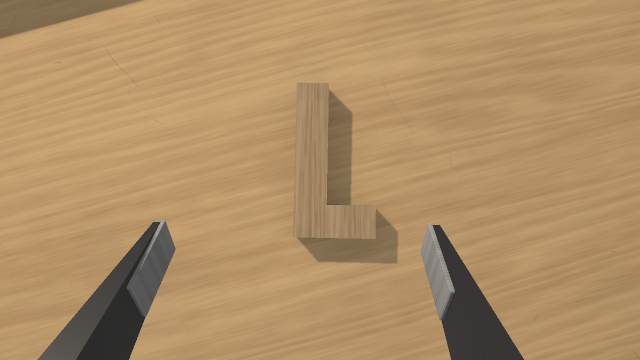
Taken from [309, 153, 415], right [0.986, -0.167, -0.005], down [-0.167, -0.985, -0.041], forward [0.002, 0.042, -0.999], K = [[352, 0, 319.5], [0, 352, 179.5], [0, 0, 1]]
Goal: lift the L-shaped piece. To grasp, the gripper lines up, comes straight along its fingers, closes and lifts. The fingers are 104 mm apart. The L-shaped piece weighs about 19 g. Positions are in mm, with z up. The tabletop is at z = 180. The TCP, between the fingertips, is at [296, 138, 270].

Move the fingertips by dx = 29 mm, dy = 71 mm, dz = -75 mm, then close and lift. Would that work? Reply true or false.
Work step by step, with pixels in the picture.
Open fingertips: [250, 102] and [414, 103]
Their height above the table: 14 mm
Way in: clear.
The fingers overlap it by 4 mm from their tips.
Width at the pads: 21 mm
Once gripped, the pads press on it about 15° from head-on.
Weight: about 19 g
Center of mass: [320, 174]
The pads can hold that.
Answer: true

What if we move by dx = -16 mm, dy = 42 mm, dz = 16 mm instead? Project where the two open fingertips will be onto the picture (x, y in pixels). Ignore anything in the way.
[92, 134] and [372, 137]

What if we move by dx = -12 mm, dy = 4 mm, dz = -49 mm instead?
[186, 221] and [374, 223]

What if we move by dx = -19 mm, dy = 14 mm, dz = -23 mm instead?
[147, 207] and [365, 210]

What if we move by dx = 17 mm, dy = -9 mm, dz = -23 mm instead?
[229, 242] and [447, 244]
